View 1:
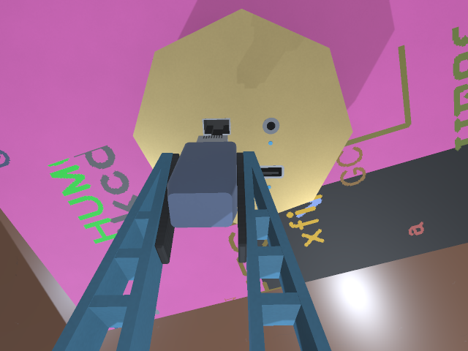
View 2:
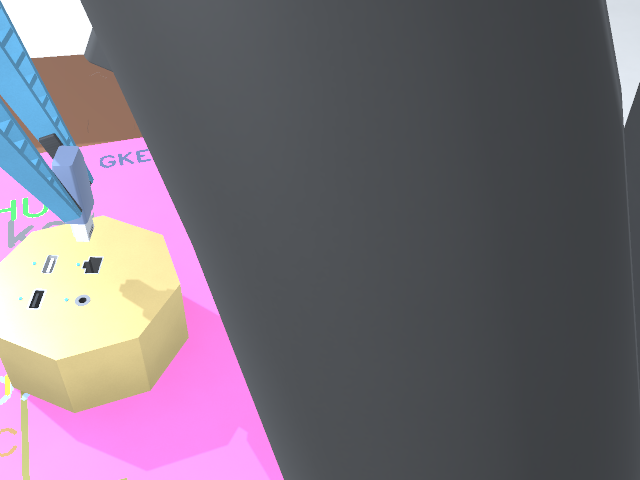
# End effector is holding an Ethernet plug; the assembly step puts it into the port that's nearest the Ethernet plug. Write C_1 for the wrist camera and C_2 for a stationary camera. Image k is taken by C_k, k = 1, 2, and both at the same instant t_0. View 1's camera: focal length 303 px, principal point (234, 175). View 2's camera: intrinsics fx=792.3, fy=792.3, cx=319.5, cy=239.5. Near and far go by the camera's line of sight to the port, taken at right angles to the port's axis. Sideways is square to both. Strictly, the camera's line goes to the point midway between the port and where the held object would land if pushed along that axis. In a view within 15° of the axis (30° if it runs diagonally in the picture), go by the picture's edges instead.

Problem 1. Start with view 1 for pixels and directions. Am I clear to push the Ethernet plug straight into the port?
Yes. It's lined up and straight, so slide it straight in.
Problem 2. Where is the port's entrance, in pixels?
(216, 126)
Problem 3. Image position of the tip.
(213, 143)
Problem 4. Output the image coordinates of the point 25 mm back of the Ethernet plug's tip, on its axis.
(208, 167)
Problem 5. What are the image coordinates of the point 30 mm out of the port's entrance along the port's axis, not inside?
(212, 149)
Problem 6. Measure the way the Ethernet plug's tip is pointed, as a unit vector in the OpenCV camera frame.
[0.00, -0.42, 0.91]
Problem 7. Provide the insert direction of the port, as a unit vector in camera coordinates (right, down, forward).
[0.00, -0.43, 0.91]
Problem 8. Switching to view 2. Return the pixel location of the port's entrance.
(93, 265)
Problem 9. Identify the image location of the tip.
(85, 234)
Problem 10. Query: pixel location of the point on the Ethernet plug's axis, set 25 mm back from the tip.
(76, 197)
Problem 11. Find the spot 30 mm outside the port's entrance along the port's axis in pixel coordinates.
(83, 224)
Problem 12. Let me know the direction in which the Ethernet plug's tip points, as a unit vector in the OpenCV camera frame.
[-0.02, 0.72, 0.69]
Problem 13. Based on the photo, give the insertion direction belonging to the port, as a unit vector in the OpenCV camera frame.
[-0.01, 0.72, 0.69]
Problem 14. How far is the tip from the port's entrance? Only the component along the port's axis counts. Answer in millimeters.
23 mm
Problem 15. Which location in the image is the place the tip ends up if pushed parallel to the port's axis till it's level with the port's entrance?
(93, 265)
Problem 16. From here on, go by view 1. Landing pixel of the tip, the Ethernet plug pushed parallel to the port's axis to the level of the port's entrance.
(216, 127)
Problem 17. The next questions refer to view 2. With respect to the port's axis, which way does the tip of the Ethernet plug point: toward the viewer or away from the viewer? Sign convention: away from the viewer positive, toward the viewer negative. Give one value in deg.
0.0
